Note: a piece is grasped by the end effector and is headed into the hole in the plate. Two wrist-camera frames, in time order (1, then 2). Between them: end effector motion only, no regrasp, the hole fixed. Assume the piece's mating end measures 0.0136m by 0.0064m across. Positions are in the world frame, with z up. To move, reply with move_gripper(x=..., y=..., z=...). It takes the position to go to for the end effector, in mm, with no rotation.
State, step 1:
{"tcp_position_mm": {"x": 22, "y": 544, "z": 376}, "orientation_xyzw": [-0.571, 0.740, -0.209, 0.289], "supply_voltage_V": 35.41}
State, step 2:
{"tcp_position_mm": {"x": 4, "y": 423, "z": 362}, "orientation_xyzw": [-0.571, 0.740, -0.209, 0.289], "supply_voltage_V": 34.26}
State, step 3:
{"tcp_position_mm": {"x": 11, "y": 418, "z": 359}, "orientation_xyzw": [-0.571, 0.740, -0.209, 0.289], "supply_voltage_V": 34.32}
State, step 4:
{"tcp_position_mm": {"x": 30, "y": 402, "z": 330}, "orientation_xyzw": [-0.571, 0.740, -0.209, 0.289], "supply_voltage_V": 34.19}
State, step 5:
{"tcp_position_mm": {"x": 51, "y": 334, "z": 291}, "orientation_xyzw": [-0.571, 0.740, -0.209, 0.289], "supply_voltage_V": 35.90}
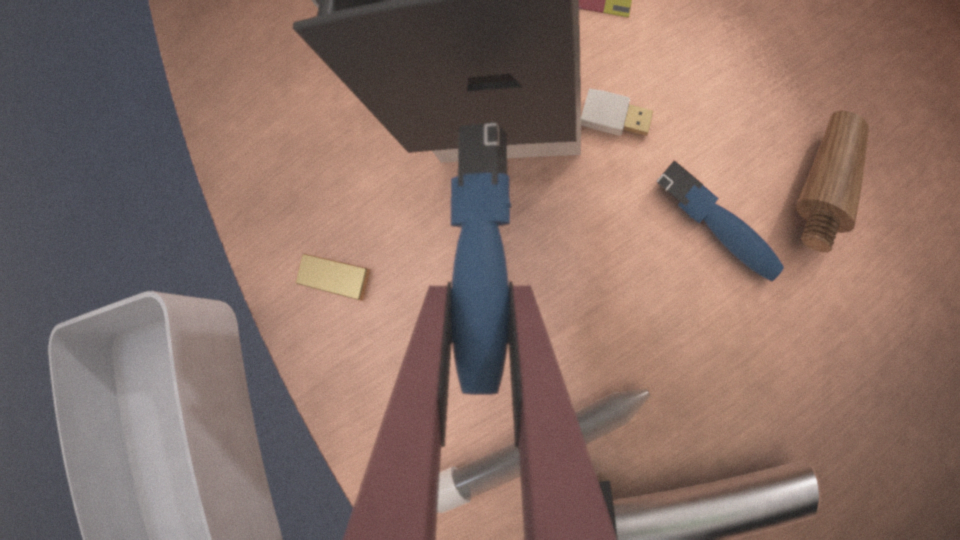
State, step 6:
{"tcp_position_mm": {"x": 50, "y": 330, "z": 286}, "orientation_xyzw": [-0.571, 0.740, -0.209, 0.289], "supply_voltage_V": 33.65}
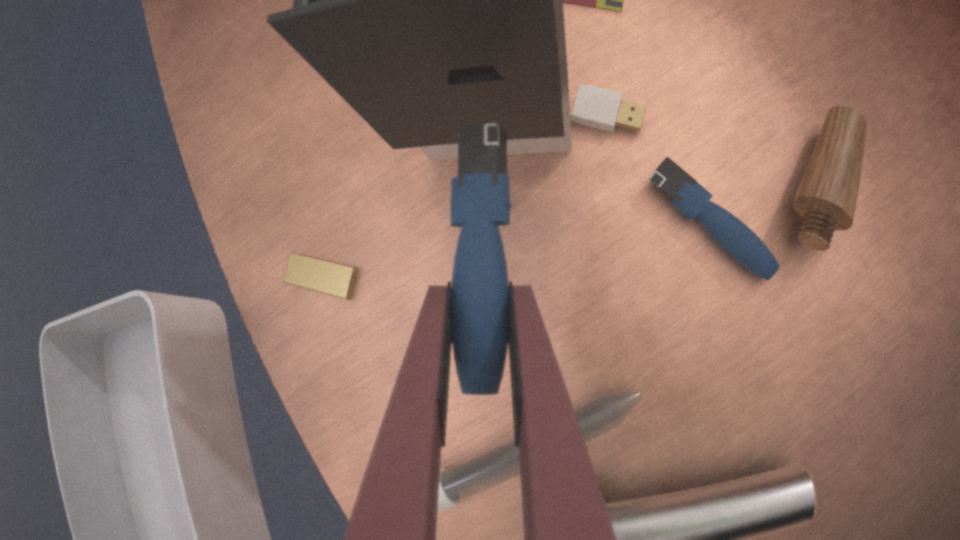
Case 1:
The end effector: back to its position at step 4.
move_gripper(x=30, y=402, z=330)

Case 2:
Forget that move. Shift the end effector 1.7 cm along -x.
move_gripper(x=33, y=330, z=286)
